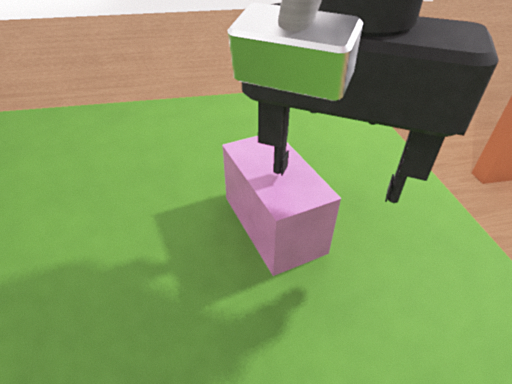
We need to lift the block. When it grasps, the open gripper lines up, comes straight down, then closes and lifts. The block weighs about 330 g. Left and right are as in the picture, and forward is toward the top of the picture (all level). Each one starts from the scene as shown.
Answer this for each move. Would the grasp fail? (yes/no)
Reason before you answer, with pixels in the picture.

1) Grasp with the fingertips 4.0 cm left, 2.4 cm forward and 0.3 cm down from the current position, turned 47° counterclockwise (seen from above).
Open fingertips: [234, 179] and [318, 155]
Their height above the table: 6.8 cm
Way in: clear.
Between the pads: nothing. They close 0.4 cm short of it.
Answer: yes

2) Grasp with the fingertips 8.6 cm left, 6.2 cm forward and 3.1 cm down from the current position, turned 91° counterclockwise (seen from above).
Open fingertips: [207, 190] and [241, 144]
Their height above the table: 4.1 cm
Way in: clear.
The fingers overlap it by 2.4 cm from their tips.
They meet a corner or a slope.
That's too steep for friction to hold.
Answer: yes
